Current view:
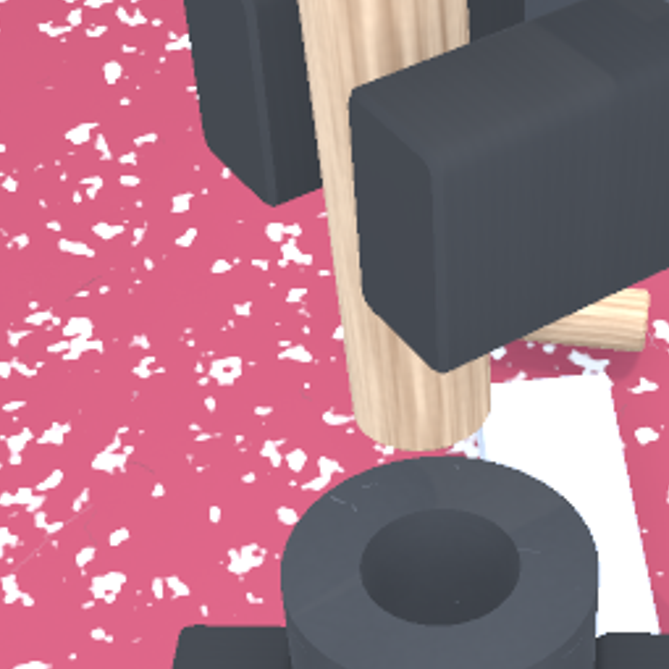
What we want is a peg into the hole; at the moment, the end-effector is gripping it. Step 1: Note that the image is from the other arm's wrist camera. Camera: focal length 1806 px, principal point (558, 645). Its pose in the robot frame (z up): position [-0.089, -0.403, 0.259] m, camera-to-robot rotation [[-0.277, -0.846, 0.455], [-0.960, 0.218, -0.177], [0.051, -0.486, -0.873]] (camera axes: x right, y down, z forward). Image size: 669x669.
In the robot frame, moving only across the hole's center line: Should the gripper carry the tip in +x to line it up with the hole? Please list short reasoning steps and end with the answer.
Move right ≈ 0.8 mm, along [-0.21, -0.98, 0.02]
Move away from the camera ≈ -11.5 mm, along [0.96, -0.21, -0.20]
x: 0.8 × -0.21 + -11.5 × 0.96 = -11.2 mm
Answer: no
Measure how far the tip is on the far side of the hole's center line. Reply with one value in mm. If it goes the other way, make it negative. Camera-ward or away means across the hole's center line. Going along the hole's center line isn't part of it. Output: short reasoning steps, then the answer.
Tip at (423, 411), hole at (440, 565)
Gap along the axis ≈ 5.7 mm
Pushed straight in, it lands at (426, 463)
Its miss has a component of 102.8 px away from the camera
Scale that way ≈ 8.91 px/mm
Offset = 102.8 / 8.91 = 11.5 mm
Answer: +11.5
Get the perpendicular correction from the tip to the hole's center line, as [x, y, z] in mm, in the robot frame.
[-11.2, 1.6, 2.3]
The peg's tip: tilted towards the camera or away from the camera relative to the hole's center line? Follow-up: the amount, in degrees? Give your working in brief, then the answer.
If it were straight, the peg would be seen about 48° from end-on
It's seen about 51° from end-on
Its tail end leans 51 - 48 = 3° away from the camera, so its tip points towards the camera
Answer: 3° towards
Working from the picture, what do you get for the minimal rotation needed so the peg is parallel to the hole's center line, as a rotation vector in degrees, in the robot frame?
[2, -3, 0]
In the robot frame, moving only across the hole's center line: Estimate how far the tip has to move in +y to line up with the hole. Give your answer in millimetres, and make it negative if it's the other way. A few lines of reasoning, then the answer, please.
Move right ≈ 0.8 mm, along [-0.21, -0.98, 0.02]
Move away from the camera ≈ -11.5 mm, along [0.96, -0.21, -0.20]
y: 0.8 × -0.98 + -11.5 × -0.21 = 1.6 mm
Answer: +1.6
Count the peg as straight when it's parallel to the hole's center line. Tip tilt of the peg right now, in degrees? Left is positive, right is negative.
-2°
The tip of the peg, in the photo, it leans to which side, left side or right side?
right
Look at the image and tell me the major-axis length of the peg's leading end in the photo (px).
122
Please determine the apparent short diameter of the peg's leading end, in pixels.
77
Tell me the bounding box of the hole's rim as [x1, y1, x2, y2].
[360, 509, 520, 625]
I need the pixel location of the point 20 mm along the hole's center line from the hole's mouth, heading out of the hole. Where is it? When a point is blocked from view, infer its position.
(431, 367)
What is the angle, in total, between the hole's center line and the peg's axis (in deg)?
3
